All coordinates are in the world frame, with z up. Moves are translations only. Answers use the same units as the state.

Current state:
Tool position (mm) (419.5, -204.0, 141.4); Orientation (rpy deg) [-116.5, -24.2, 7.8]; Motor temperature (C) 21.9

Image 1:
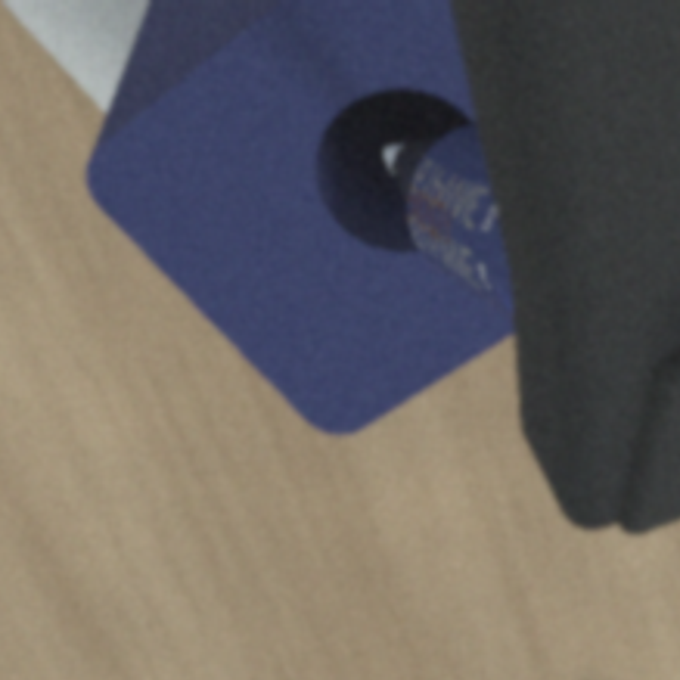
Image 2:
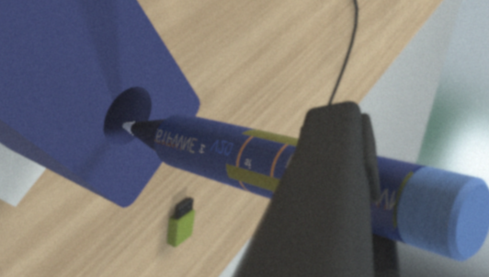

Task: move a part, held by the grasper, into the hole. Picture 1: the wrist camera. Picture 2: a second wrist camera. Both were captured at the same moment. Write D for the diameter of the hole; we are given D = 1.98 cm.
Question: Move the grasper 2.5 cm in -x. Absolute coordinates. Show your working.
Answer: Now at (419.5, -204.0, 141.4)
Move by (-25.0, 0.0, 0.0)
x: 419.5 - 25.0 = 394.5
y: -204.0 + 0.0 = -204.0
z: 141.4 + 0.0 = 141.4
Answer: (394.5, -204.0, 141.4)
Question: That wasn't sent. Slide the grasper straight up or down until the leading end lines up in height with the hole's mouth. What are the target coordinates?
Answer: (419.5, -204.0, 139.7)
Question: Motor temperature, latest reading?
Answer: 21.9 C
